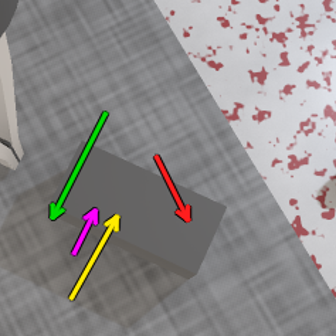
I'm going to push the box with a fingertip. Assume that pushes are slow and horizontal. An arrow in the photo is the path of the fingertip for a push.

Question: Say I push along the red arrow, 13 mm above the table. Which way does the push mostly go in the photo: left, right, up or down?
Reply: down

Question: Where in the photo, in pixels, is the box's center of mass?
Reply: (136, 212)

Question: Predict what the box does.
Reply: It slides, and turns clockwise by about 20° (seen from above).
